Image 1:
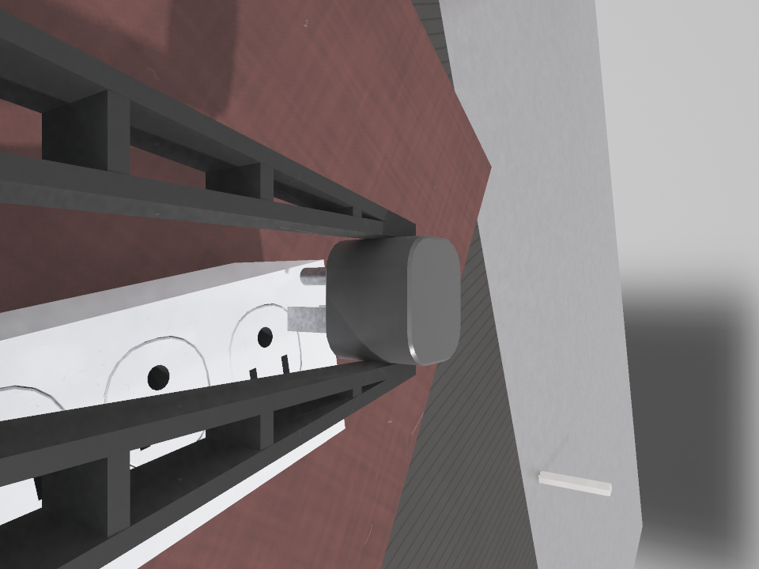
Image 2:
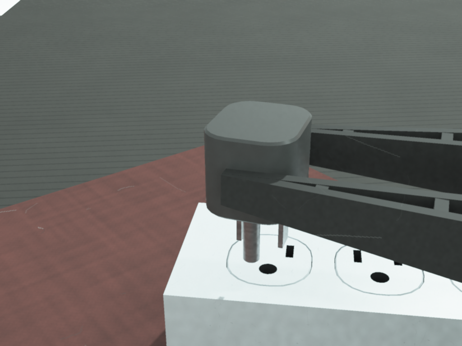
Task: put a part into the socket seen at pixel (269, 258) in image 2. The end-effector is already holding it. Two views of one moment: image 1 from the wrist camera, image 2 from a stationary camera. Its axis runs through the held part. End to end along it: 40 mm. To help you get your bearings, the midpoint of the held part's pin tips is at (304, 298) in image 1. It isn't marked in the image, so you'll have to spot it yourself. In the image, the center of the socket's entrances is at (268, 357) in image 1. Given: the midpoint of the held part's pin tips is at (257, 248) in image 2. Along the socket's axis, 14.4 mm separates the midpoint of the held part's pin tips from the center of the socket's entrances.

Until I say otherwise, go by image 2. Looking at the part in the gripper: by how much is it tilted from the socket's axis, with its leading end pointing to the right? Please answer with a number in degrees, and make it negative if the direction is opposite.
0
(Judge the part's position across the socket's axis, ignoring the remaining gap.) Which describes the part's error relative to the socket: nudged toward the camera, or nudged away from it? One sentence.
It's nudged toward the camera.
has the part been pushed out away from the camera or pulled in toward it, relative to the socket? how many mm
pulled in toward the camera, 16.5 mm
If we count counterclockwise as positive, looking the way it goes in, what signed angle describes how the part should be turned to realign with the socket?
11°
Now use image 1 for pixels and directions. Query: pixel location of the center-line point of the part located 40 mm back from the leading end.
(436, 300)
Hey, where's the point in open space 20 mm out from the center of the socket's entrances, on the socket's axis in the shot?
(322, 362)
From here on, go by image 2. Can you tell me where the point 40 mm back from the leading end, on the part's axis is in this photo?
(259, 121)
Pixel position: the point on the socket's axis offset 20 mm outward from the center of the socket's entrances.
(270, 205)
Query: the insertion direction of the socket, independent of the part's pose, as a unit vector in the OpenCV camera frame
[0.01, 0.90, 0.44]
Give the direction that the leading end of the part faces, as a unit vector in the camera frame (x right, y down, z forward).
[0.01, 0.90, 0.44]
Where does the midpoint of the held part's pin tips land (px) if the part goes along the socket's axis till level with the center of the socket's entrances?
(256, 288)
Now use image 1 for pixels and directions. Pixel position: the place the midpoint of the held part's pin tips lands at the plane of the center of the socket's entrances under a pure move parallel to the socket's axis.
(266, 297)
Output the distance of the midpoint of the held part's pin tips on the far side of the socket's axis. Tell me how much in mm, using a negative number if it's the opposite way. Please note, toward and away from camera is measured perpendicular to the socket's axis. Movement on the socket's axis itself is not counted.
-2.5
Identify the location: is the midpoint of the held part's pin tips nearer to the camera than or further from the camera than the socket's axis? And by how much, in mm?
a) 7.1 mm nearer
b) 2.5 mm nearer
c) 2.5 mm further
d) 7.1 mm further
b
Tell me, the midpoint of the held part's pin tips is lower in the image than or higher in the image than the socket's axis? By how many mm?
higher, 16.7 mm
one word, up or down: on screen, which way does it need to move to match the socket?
down
